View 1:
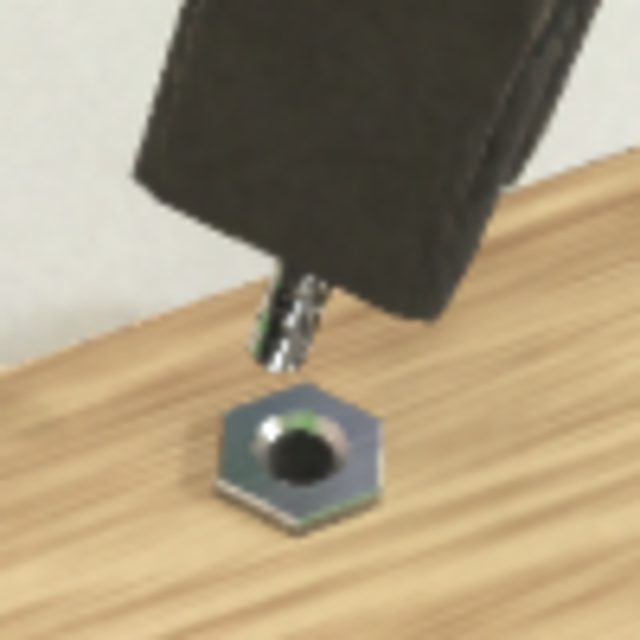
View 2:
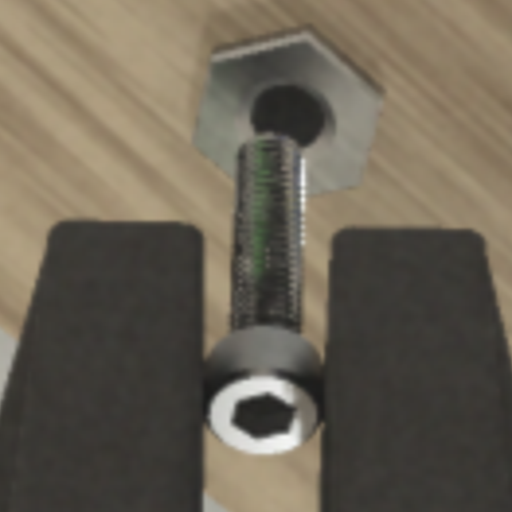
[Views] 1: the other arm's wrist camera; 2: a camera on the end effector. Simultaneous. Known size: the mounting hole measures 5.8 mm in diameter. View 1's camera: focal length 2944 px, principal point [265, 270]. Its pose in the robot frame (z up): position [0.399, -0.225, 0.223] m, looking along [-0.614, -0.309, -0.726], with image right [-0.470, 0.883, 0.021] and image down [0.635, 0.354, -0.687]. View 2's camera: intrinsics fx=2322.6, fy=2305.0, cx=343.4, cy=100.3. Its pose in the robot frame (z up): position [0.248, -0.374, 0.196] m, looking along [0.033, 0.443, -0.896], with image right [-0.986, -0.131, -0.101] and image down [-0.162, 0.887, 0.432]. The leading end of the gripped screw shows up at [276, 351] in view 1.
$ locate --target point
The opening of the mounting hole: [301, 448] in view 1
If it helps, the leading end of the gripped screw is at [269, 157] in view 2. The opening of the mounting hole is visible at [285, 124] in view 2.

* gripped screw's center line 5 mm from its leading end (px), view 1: [291, 309]
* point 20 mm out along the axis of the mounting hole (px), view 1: [308, 282]
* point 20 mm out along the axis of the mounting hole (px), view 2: [249, 250]
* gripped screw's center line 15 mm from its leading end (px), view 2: [266, 295]
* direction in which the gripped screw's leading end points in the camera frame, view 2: [-0.01, -0.60, 0.80]
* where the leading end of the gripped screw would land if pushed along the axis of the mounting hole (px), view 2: [287, 94]
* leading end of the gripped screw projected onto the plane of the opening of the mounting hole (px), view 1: [273, 438]
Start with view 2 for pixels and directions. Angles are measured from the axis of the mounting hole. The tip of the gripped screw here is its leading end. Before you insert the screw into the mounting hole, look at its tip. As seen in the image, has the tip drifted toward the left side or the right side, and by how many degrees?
The left side, 9 degrees
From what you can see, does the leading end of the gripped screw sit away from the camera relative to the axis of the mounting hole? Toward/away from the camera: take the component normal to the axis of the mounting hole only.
no
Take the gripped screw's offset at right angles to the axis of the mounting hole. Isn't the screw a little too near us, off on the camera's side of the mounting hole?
Yes
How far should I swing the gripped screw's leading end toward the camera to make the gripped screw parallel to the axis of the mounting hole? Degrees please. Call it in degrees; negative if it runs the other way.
-9
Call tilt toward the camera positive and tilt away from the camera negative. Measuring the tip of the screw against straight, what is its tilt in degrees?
+9°
